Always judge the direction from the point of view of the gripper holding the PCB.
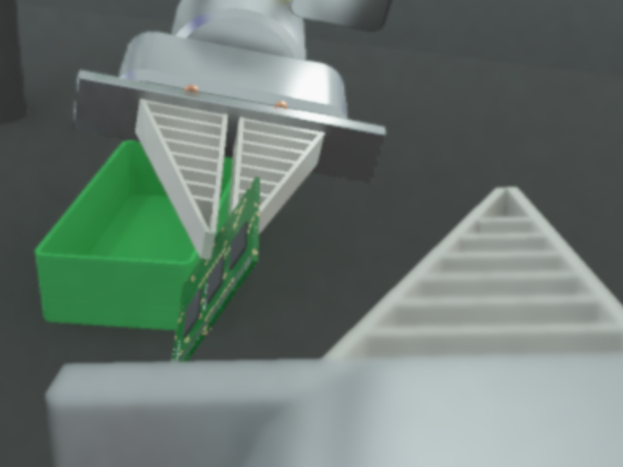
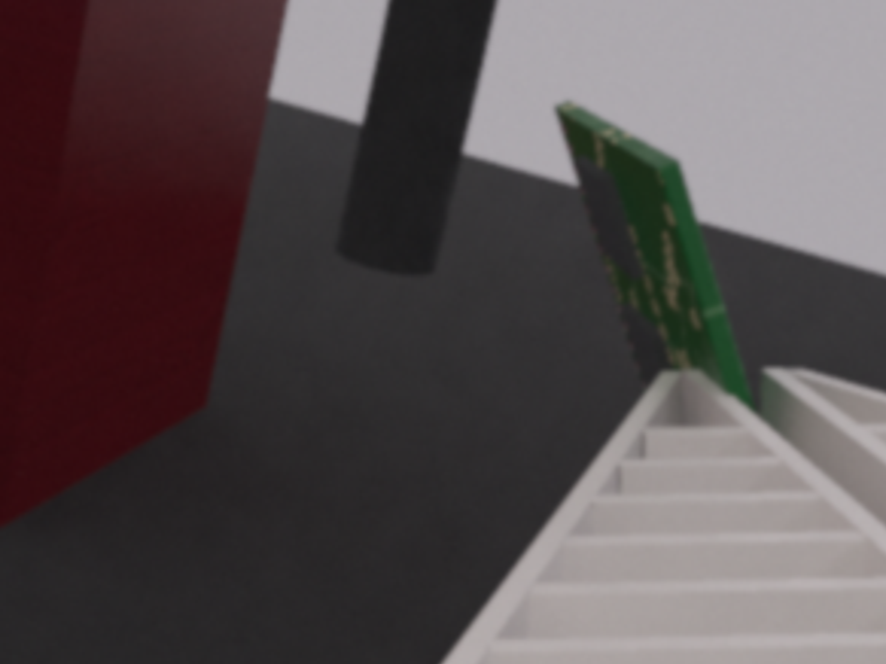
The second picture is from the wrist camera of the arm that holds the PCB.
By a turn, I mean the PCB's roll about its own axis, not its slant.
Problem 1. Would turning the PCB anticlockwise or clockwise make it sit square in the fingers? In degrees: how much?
clockwise, 19°
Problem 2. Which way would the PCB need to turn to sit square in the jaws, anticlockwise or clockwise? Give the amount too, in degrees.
clockwise, 19°
